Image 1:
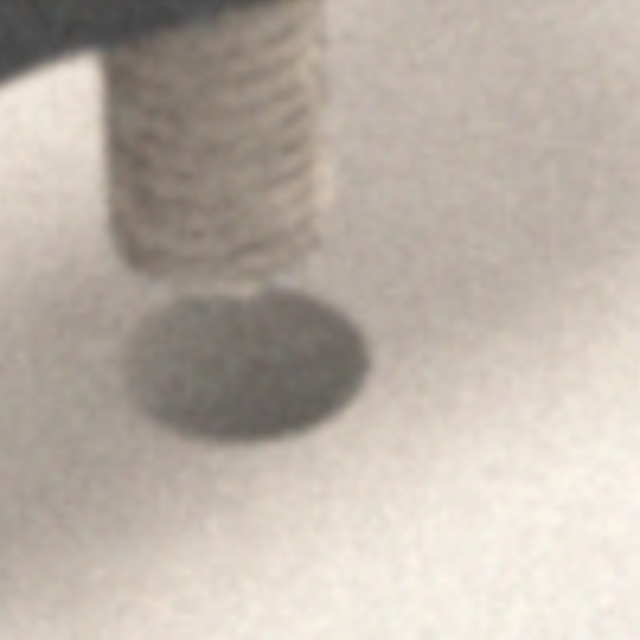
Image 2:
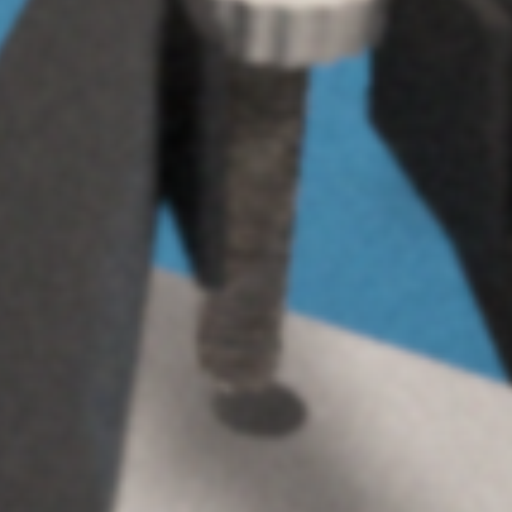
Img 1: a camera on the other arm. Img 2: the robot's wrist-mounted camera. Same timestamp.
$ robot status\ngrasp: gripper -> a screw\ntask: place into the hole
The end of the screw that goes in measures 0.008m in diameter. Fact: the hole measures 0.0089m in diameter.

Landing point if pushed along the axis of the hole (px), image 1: [223, 324]
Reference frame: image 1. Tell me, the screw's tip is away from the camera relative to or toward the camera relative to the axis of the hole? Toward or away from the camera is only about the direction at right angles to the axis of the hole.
Away
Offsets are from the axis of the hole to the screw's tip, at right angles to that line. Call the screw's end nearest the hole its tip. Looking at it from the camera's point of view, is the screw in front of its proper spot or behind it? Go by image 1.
behind
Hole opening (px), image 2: [259, 407]
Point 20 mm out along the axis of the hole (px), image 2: [268, 224]
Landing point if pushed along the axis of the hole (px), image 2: [234, 405]
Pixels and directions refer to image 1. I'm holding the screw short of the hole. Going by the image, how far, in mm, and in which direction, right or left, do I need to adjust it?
0.7 mm, right
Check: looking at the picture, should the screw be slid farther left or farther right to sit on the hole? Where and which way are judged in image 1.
Farther right
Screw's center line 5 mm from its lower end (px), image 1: [214, 119]
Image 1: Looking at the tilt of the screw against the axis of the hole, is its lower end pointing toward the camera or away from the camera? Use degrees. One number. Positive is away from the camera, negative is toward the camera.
3
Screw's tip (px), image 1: [219, 227]
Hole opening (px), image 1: [244, 362]
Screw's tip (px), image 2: [235, 366]
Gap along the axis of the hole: 4.4 mm
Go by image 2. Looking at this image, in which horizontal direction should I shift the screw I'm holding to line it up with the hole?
To the right.
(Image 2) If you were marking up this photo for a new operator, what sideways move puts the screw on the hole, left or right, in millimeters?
Right, 2.3 mm
